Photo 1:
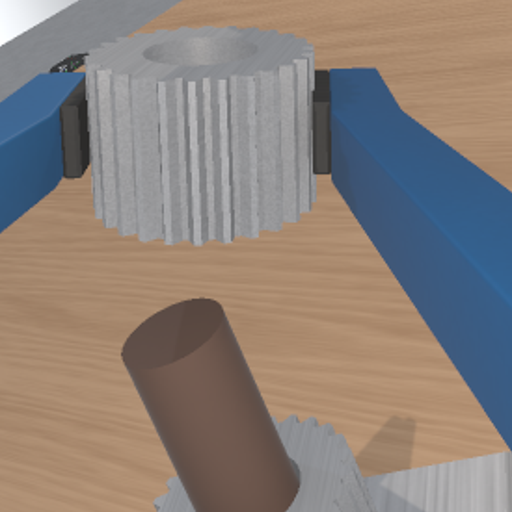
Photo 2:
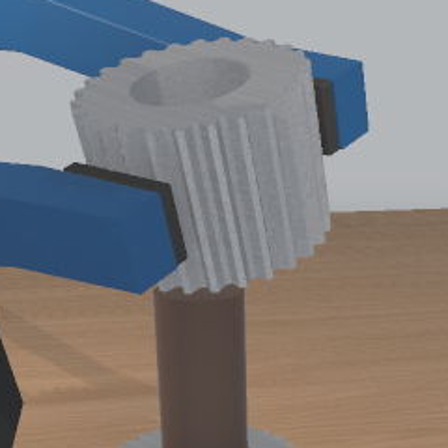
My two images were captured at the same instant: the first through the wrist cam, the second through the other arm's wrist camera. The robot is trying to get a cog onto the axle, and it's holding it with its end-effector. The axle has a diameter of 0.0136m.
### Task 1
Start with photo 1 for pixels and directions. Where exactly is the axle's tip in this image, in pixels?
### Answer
(172, 332)
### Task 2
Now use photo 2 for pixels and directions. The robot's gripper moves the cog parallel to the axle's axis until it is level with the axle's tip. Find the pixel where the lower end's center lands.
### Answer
(224, 312)
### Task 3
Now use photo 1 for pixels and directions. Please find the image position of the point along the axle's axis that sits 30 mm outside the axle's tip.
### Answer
(75, 122)
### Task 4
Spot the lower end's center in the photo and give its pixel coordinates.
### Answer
(206, 198)
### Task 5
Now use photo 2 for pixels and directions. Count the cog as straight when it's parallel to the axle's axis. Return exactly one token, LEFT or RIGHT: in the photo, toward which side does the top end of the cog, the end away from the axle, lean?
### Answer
LEFT
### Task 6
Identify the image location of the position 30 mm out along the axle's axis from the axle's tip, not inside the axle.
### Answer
(190, 70)
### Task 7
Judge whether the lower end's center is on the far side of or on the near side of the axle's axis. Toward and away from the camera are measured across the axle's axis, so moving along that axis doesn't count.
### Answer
near side
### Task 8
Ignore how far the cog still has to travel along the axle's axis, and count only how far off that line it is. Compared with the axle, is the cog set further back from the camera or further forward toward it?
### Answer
Further forward
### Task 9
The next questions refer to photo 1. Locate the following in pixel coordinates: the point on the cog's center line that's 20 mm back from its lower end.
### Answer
(200, 52)
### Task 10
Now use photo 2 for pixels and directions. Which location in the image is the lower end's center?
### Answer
(222, 235)
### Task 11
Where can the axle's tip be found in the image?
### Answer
(198, 290)
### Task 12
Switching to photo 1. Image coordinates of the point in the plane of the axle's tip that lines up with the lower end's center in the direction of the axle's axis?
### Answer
(234, 264)
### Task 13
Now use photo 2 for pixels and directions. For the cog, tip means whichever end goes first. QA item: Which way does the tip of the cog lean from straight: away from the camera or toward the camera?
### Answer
The tip leans 17° away from the camera.
